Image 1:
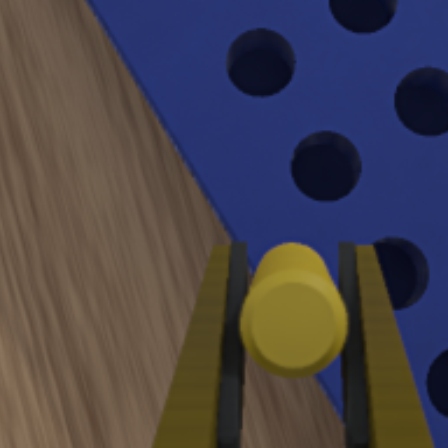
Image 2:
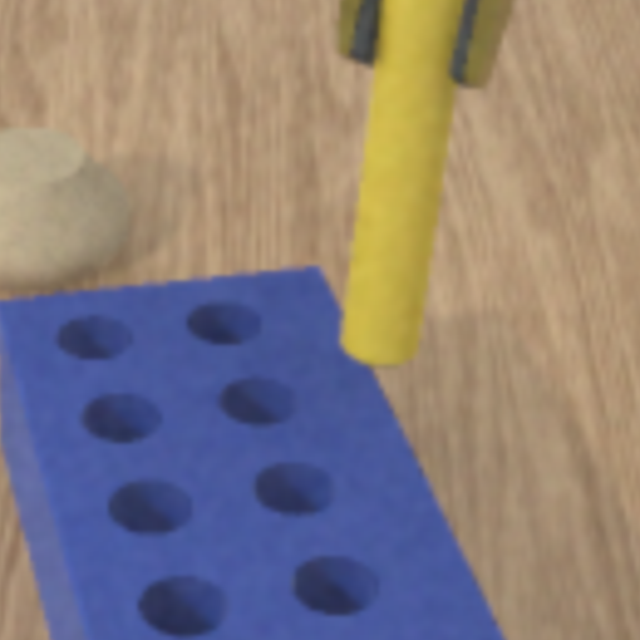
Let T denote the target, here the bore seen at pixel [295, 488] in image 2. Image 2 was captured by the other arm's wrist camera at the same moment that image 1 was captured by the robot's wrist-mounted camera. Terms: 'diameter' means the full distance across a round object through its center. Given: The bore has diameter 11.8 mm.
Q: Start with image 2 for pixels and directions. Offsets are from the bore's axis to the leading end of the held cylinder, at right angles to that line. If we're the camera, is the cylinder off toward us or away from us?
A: away from us
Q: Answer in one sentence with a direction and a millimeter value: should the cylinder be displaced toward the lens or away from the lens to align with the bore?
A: It should be displaced 17 mm toward the lens.
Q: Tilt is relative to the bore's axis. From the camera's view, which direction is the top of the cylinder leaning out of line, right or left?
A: Right
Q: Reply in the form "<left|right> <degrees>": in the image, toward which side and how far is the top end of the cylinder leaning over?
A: right 3
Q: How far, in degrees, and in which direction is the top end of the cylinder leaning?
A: 3° to the right
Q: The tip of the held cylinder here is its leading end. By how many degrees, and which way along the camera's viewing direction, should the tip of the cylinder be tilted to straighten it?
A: 5° away from the camera
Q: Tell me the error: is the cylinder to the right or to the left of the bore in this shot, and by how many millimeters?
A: To the right, 10 millimeters
